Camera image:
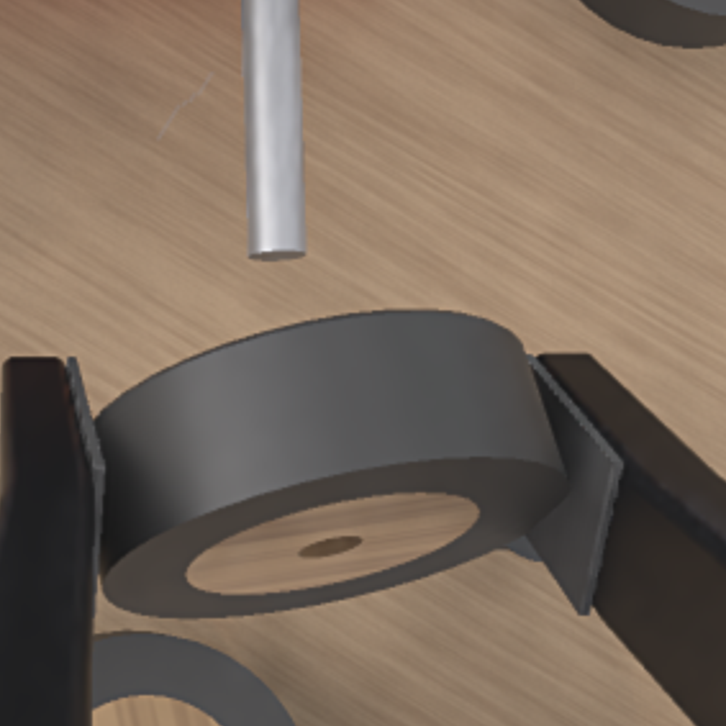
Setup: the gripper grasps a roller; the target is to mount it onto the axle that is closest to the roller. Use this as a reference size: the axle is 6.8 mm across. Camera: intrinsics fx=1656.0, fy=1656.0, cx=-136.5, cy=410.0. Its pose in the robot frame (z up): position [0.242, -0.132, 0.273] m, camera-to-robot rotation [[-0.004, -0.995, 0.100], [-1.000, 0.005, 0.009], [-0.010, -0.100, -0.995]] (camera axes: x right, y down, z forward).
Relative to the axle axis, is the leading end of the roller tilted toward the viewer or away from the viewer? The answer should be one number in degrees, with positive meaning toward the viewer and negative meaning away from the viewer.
-14.9

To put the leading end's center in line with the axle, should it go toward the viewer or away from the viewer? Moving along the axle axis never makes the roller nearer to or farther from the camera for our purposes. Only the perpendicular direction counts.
Away

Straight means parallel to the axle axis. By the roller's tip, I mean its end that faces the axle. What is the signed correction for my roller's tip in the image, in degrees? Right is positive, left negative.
12.2°

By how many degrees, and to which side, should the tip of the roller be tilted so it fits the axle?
12.2° to the right

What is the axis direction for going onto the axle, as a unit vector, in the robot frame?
[1.00, 0.00, 0.00]

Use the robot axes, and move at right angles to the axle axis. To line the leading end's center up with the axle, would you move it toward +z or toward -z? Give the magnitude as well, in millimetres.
5.3 mm -z

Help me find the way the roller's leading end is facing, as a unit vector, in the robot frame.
[0.94, 0.15, -0.29]

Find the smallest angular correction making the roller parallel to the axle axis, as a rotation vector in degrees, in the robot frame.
[0, -17, -9]

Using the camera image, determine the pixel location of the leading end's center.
(292, 409)

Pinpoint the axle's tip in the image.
(277, 255)

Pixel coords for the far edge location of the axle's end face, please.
(277, 261)

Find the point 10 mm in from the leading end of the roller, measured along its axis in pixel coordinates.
(315, 491)

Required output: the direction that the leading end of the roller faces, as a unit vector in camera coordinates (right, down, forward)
[-0.15, -0.91, 0.39]

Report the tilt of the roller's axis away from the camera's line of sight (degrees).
70.1

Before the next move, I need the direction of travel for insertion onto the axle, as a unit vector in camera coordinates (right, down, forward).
[0.00, -0.99, 0.10]

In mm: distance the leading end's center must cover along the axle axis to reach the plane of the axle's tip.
18.8 mm

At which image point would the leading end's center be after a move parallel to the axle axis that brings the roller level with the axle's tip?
(287, 246)

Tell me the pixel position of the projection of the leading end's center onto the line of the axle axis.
(281, 414)

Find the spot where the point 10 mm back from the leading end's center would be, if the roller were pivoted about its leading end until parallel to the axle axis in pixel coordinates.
(295, 497)
